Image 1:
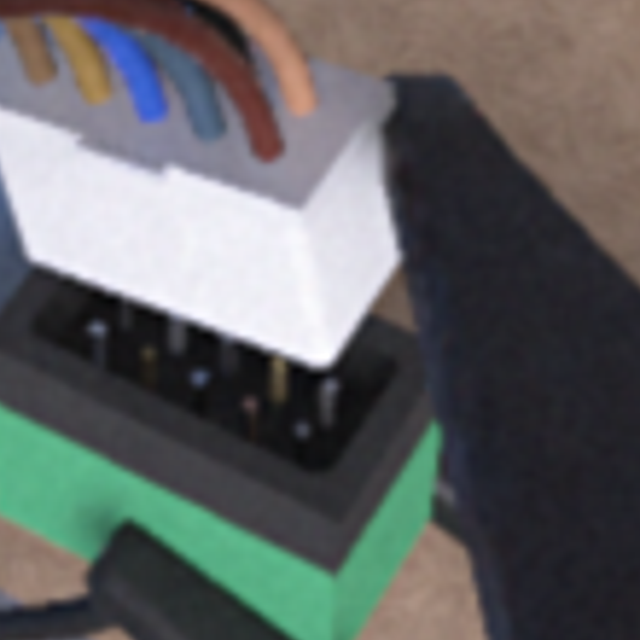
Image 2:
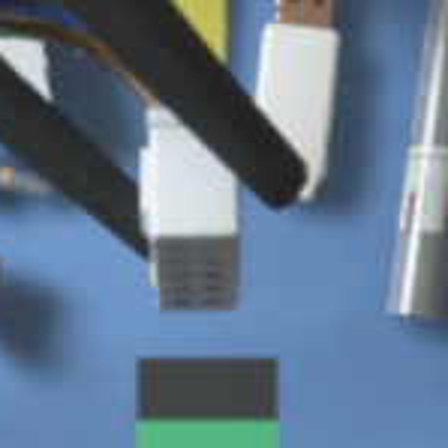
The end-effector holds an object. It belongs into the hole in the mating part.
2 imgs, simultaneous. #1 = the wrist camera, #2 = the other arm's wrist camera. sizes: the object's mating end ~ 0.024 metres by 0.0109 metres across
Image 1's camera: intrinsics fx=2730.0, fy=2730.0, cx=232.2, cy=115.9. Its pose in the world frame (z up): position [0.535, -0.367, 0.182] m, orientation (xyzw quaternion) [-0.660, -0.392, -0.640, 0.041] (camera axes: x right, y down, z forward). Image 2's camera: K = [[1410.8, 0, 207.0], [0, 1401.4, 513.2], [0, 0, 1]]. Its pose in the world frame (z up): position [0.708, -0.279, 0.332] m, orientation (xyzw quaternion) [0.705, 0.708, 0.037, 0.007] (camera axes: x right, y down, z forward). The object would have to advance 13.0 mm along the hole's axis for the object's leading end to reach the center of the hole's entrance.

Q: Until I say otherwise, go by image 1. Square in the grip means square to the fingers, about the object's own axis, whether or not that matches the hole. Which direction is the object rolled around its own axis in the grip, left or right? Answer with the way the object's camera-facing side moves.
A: left

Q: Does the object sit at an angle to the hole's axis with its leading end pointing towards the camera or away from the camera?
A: towards

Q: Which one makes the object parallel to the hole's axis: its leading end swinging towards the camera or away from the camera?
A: away

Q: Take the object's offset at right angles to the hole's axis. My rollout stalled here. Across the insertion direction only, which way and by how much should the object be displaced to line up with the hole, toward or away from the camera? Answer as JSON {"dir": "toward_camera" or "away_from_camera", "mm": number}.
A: {"dir": "away_from_camera", "mm": 1.4}

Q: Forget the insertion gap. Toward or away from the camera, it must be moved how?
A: Away from the camera
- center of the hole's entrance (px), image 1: [213, 345]
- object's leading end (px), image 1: [211, 254]
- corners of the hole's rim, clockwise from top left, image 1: [108, 217], [405, 360], [326, 482], [23, 330]
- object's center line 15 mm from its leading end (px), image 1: [173, 102]
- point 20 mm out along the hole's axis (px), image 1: [215, 174]
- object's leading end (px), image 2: [197, 276]
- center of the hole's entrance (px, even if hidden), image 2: [207, 377]
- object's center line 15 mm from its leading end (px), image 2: [195, 169]
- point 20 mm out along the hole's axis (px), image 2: [207, 223]
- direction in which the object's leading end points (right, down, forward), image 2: [0.01, 0.97, -0.25]
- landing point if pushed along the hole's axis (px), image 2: [197, 377]
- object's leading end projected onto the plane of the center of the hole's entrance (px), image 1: [210, 361]
